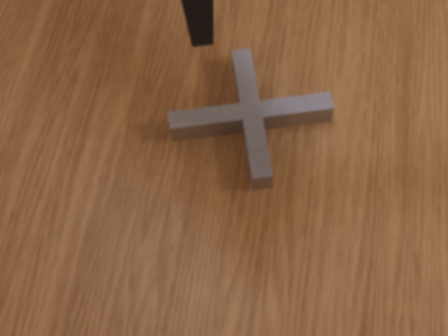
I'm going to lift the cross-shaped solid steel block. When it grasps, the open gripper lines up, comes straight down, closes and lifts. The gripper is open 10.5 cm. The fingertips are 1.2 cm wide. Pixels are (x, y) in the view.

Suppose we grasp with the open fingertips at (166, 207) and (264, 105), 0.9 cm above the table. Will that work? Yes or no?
No
